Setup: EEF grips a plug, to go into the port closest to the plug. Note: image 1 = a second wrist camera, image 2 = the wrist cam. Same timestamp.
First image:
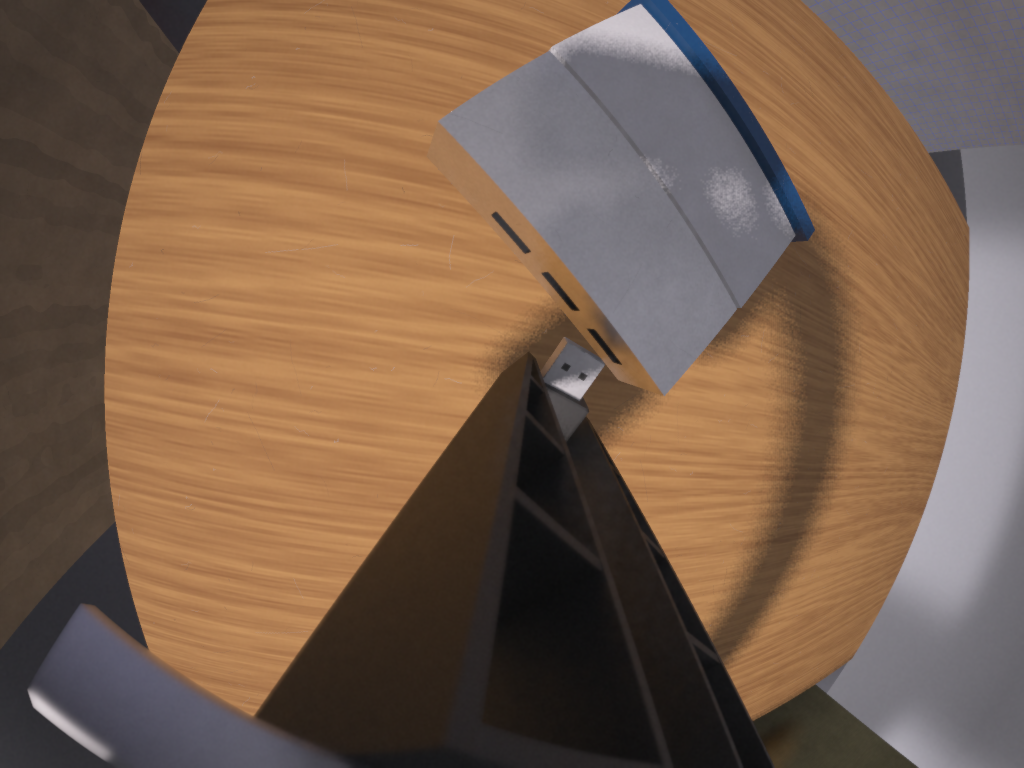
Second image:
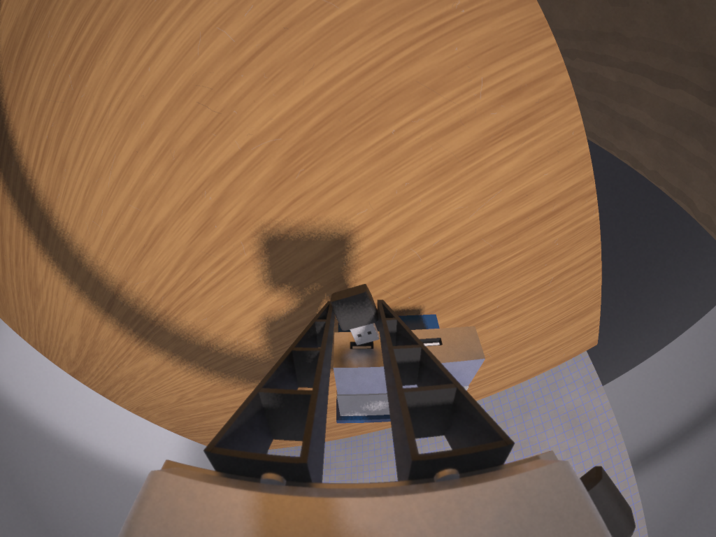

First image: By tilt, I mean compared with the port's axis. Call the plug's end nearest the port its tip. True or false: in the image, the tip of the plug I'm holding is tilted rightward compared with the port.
False
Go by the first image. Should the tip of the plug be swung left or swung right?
It should be swung right.
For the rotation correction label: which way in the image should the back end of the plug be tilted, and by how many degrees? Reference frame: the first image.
Left, 9°
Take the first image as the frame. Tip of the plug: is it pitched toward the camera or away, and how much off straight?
Toward, 25°
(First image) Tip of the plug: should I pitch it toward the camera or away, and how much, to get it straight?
Away, 25°
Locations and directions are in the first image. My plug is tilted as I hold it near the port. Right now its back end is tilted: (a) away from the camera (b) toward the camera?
a
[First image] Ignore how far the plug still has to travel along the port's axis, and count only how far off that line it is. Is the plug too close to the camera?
Yes.
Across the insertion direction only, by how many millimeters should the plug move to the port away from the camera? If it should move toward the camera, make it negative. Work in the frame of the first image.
+1.3 mm
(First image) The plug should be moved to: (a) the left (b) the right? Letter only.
b
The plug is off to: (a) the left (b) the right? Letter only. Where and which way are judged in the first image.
a
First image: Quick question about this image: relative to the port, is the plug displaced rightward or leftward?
It's displaced leftward.
